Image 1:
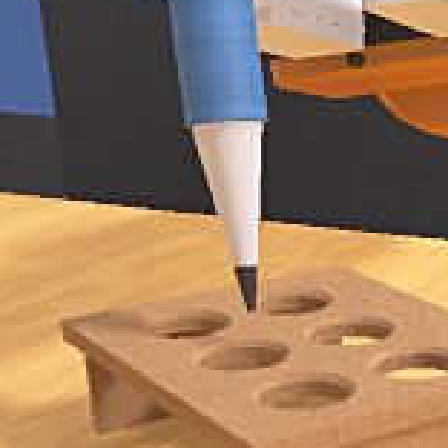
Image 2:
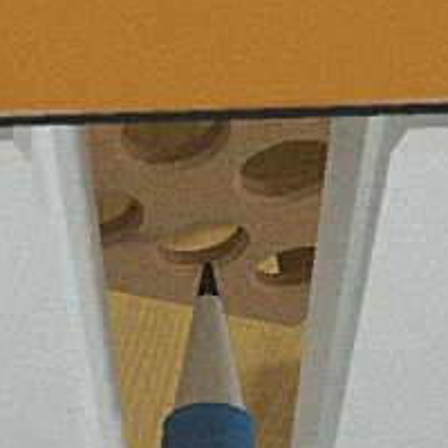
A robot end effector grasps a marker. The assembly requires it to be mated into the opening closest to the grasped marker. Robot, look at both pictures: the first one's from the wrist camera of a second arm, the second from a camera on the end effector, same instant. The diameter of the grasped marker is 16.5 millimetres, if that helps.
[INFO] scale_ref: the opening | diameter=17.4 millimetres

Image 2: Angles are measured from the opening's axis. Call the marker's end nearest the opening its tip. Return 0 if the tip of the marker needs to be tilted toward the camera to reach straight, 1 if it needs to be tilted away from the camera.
0
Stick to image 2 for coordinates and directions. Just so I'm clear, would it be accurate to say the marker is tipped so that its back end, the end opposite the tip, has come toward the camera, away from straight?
Yes
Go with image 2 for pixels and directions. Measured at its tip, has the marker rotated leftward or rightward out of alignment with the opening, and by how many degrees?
Rightward, 8°
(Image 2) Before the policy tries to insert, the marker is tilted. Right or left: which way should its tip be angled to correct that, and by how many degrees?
Left, 8 degrees
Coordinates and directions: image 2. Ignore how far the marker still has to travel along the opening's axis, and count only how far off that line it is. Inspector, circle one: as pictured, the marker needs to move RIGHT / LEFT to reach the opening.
Left
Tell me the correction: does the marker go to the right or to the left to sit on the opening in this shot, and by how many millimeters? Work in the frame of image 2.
To the left, 1 millimeter
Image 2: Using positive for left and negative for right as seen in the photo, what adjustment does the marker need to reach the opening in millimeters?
+1 mm
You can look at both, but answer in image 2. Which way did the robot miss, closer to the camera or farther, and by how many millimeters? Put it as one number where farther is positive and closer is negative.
-6 mm
